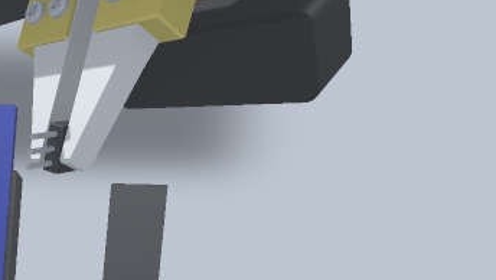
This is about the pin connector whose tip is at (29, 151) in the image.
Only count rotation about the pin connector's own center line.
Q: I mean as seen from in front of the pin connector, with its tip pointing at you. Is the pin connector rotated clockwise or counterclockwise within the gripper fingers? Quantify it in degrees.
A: clockwise, 14 deg
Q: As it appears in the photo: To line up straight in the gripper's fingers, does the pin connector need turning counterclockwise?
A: yes
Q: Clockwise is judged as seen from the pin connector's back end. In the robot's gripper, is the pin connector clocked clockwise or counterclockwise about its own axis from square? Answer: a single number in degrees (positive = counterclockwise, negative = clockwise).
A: 14
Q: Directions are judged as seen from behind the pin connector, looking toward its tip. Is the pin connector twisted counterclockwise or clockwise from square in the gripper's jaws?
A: counterclockwise
